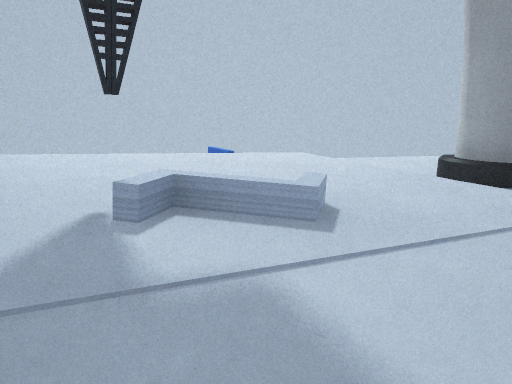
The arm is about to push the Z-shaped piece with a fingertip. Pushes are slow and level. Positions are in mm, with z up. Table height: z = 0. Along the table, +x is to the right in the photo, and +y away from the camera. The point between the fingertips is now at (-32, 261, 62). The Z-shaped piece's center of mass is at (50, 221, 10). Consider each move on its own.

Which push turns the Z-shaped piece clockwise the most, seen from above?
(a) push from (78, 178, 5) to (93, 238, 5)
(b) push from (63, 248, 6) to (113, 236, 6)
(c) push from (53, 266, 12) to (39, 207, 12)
(b)

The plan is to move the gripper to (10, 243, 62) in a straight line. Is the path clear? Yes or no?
Yes

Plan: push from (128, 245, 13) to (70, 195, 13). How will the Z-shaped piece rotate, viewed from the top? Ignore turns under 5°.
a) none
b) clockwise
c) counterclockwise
b

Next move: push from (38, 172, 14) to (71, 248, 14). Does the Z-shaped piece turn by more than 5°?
Yes

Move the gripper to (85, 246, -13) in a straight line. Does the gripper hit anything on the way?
Yes

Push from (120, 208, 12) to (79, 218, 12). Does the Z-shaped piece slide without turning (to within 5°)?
Yes.

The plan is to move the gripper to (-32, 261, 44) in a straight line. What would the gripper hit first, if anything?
Nothing

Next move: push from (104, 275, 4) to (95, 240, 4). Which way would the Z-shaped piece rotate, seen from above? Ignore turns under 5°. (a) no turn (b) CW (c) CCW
b

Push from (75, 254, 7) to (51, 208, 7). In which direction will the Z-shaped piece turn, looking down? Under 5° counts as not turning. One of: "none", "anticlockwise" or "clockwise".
clockwise

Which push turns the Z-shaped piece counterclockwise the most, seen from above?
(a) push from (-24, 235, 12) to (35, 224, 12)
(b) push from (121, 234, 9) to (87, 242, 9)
(b)
